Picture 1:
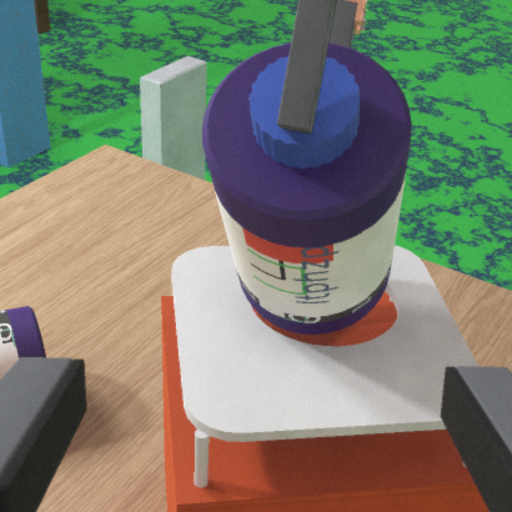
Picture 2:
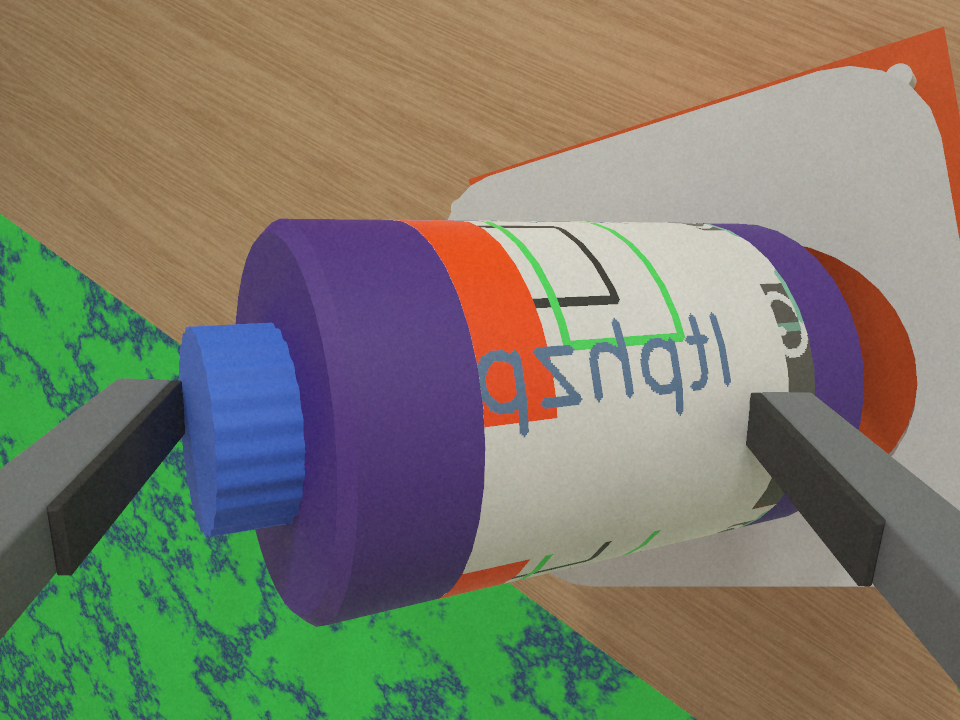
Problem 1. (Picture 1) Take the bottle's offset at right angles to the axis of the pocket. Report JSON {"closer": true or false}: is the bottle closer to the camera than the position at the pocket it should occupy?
{"closer": true}

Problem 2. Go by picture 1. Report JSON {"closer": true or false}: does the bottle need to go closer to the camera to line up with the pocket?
{"closer": false}

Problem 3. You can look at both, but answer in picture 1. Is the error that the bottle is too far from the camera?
No

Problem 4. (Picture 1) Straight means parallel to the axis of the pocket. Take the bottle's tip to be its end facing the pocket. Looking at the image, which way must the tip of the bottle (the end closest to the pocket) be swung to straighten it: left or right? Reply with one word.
left

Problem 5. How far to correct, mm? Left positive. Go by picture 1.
-6.1 mm

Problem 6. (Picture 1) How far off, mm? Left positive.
6.1 mm

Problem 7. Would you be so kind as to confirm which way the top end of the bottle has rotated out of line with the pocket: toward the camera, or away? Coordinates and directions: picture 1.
Toward
